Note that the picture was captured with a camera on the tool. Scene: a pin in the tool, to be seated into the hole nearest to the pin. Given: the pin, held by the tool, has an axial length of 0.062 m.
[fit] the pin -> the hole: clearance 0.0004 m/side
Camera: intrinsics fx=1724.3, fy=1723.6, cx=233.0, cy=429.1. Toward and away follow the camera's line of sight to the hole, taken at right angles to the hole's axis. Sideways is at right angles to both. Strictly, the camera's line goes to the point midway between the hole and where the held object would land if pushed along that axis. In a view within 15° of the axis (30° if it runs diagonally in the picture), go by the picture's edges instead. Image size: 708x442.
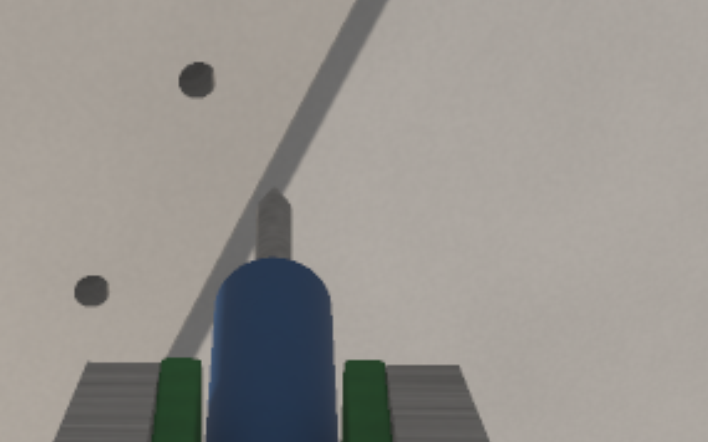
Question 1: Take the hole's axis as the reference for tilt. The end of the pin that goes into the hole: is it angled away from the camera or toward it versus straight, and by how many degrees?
Away from the camera, 7°

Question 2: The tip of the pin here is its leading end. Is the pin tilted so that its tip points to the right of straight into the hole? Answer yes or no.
yes

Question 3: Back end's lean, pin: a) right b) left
b

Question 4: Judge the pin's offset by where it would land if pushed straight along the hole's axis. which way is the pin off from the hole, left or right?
right

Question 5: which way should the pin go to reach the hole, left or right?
left

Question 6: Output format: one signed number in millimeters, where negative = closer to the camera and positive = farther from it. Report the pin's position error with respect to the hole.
1.3
